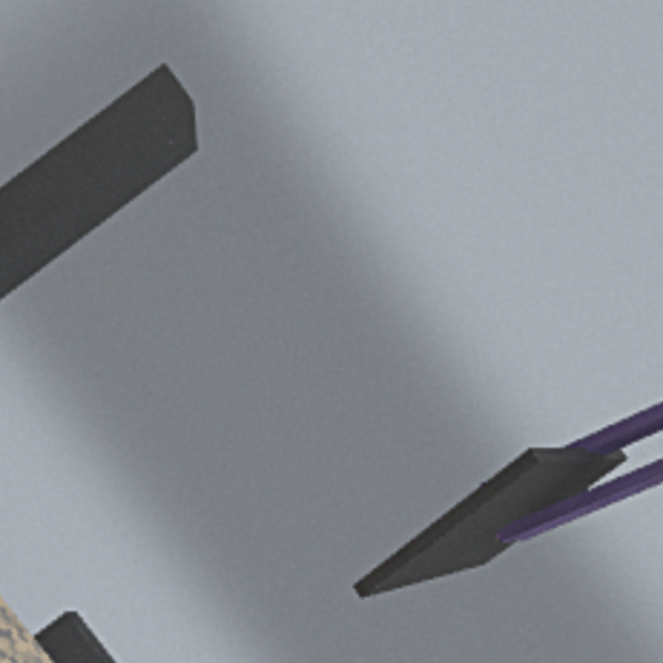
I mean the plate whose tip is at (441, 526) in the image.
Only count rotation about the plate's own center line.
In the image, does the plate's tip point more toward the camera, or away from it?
Toward
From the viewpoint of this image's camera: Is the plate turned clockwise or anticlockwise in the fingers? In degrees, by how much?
13.6 degrees anticlockwise
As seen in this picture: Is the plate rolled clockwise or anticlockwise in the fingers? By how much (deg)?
13.6 degrees anticlockwise
